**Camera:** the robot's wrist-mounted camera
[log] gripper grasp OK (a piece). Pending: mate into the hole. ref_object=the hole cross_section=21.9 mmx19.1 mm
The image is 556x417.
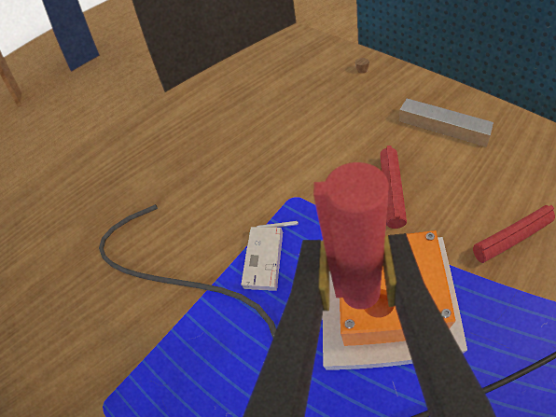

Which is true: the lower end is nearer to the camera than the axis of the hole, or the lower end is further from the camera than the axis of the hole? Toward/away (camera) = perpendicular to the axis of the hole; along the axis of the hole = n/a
nearer
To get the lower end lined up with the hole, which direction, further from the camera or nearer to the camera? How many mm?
9.7 mm further
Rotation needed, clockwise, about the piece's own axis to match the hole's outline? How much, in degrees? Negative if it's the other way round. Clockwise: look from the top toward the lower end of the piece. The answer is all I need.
0
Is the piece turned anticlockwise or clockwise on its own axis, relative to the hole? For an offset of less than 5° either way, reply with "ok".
ok
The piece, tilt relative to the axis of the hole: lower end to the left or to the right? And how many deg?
0°
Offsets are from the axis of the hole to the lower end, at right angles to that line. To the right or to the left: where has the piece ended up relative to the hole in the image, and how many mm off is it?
To the left, 9.3 mm
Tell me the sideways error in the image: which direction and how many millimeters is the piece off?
Left, 9.3 mm
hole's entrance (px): [378, 303]
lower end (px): [361, 292]
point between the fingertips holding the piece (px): [355, 250]
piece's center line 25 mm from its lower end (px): [360, 272]
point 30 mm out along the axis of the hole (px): [380, 285]
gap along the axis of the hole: 44.4 mm
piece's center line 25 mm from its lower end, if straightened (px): [360, 272]
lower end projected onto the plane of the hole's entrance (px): [362, 317]
